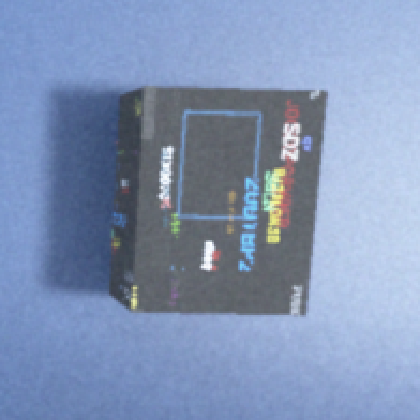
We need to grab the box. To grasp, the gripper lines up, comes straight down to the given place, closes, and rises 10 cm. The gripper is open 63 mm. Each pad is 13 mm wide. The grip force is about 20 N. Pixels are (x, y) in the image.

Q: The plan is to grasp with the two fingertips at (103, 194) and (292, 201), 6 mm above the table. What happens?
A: It's held firmly, and lifts cleanly.
